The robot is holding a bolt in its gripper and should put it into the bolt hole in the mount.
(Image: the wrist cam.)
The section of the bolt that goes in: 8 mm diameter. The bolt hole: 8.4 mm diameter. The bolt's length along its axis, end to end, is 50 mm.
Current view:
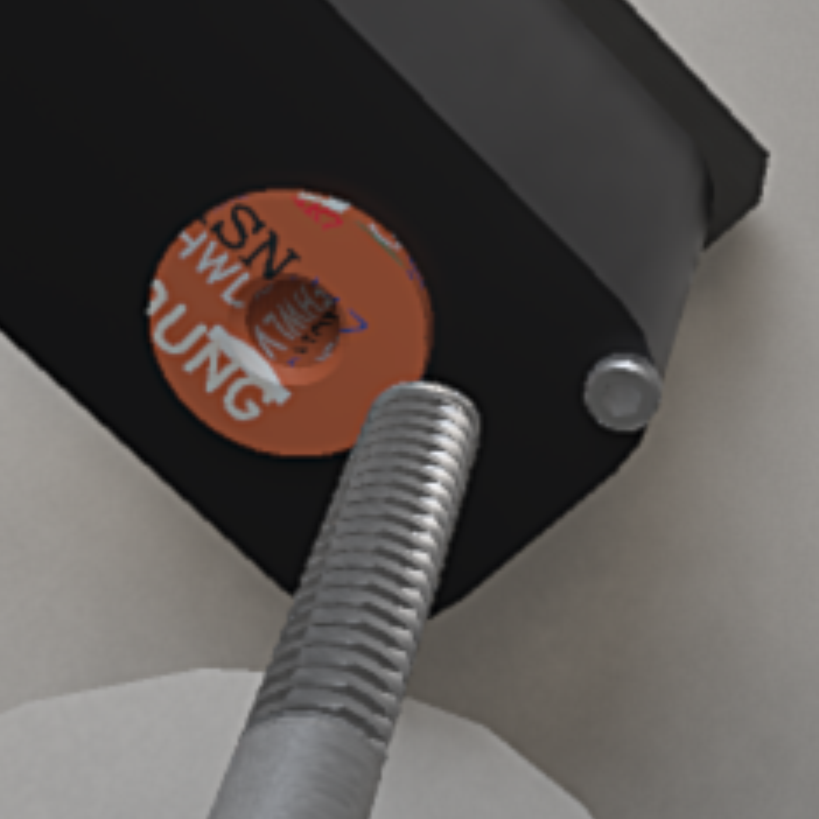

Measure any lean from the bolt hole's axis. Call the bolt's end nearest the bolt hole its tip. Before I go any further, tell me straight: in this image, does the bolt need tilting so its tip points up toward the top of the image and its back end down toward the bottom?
No
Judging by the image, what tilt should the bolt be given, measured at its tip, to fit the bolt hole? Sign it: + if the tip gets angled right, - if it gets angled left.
2°
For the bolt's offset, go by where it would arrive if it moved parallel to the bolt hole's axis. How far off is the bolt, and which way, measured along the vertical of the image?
2.1 mm toward the top
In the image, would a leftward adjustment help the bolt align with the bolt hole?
Yes
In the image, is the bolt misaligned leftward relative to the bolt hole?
No
